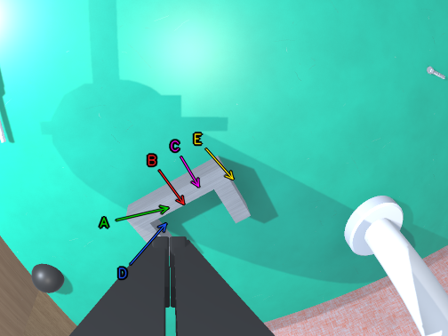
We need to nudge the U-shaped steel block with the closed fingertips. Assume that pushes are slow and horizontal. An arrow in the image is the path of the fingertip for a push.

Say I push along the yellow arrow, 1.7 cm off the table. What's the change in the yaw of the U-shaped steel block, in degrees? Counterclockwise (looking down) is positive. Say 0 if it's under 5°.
-19
